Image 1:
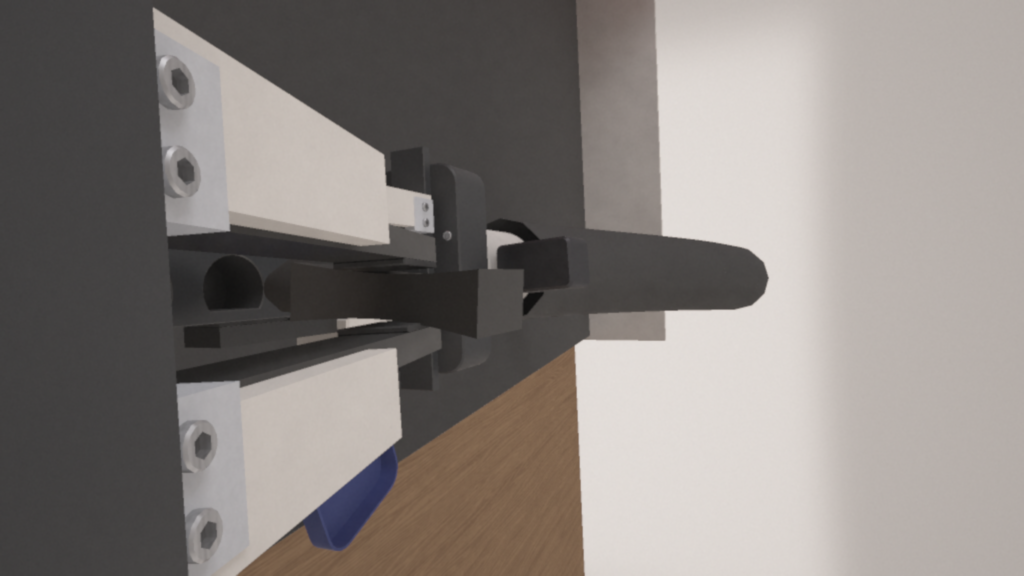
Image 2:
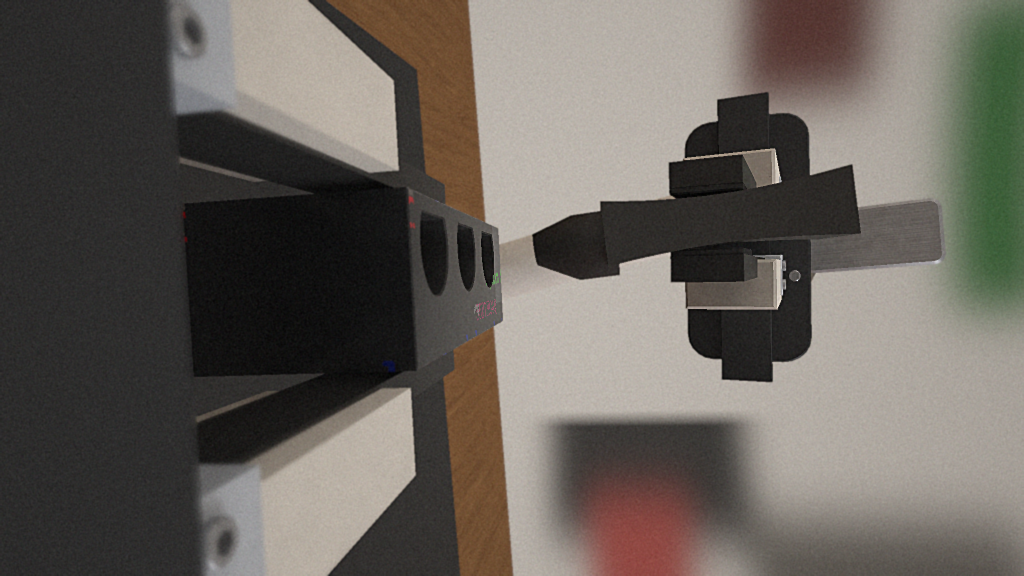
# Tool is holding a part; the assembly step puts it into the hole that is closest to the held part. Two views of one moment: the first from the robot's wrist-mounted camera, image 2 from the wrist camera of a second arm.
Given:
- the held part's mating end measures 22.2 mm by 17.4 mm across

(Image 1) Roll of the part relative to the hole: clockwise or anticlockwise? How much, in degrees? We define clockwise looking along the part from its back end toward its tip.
0 deg
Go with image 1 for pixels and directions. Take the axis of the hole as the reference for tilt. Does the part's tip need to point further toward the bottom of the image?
Yes
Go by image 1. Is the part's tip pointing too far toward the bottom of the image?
No
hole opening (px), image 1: x=235, y=289
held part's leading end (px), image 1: x=277, y=287
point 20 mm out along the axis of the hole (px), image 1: x=279, y=287
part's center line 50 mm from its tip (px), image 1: x=409, y=295
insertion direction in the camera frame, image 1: [-0.90, 0.03, 0.43]
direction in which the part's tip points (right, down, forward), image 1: [-0.91, -0.05, 0.42]
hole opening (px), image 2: x=467, y=250
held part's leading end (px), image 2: x=535, y=246
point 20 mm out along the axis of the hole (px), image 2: x=536, y=246
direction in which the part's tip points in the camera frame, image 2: [-0.98, 0.12, 0.16]
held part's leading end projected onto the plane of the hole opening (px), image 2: x=467, y=250
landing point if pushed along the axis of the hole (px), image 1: x=234, y=289
